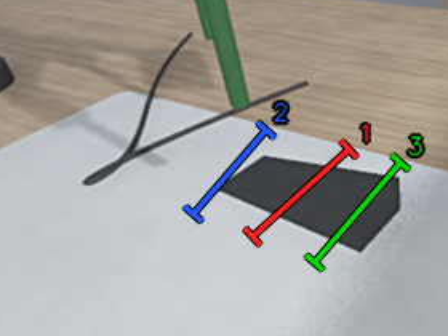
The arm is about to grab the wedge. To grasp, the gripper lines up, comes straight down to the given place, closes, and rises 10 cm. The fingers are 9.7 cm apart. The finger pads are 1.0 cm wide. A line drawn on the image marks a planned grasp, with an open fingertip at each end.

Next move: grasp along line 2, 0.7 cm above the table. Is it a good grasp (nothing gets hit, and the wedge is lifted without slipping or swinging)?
No
